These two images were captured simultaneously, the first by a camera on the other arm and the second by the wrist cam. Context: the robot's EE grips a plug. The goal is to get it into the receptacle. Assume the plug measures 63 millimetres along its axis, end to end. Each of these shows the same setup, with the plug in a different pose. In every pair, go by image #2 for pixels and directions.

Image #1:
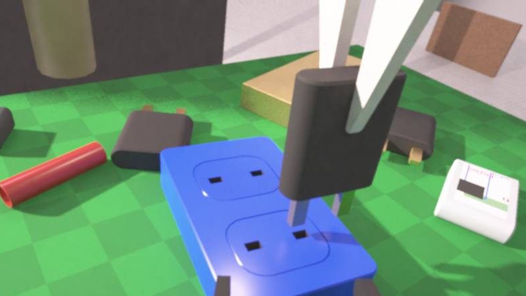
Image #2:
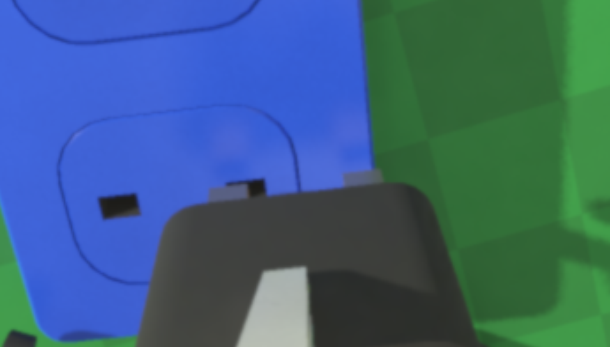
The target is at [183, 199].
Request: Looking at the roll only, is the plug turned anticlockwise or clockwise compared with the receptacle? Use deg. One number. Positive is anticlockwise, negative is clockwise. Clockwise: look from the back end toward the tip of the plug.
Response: 0
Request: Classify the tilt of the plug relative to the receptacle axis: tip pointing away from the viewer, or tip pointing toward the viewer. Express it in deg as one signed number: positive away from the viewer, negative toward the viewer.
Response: +4
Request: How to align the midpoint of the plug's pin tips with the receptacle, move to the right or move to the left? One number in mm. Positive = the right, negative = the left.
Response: -19
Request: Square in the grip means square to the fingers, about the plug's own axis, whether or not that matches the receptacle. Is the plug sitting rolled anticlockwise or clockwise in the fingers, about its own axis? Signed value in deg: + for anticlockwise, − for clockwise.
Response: 0
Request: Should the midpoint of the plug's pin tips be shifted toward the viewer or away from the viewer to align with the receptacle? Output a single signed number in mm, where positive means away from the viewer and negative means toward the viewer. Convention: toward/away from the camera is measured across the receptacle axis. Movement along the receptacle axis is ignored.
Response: +6

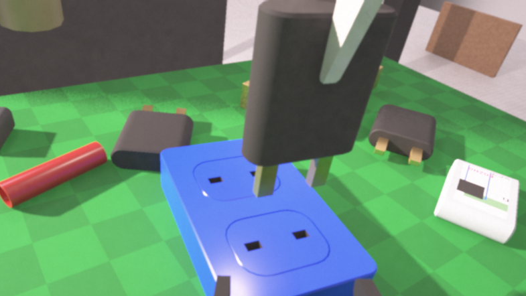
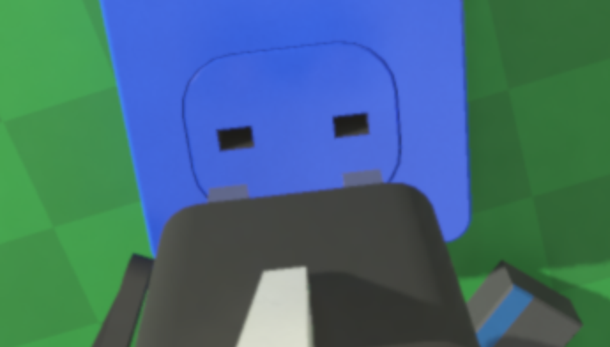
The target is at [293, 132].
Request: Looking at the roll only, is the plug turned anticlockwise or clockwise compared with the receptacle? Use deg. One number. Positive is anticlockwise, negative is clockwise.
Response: 0
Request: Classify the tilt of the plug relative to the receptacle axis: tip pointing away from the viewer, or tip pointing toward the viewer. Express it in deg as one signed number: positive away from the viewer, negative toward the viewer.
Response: 0
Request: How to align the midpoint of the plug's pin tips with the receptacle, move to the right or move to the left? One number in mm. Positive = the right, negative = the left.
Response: 0
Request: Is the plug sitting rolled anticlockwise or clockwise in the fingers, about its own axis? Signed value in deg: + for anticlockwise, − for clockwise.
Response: 0
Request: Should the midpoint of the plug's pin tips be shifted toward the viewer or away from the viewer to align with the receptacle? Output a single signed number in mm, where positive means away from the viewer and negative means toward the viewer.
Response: 0

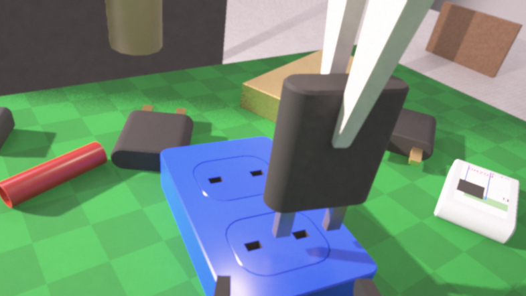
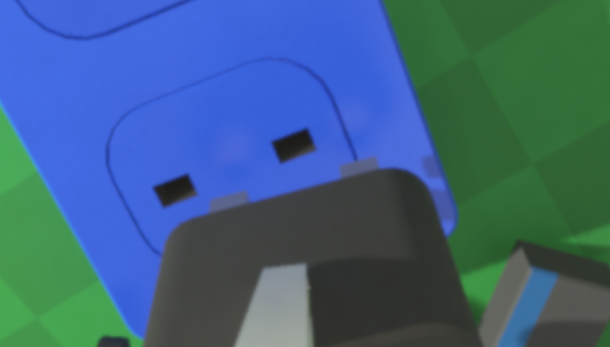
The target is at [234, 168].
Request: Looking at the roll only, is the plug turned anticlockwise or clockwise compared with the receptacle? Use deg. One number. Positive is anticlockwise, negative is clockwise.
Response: -6
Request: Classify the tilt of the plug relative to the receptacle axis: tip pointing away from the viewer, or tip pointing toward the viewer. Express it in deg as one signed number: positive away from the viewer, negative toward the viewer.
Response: +1
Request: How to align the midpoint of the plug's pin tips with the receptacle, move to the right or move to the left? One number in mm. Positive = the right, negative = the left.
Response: -10
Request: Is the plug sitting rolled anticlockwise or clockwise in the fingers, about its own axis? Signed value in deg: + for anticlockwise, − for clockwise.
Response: +9
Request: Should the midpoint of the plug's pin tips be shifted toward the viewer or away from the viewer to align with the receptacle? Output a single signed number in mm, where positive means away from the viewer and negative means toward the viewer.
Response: 0
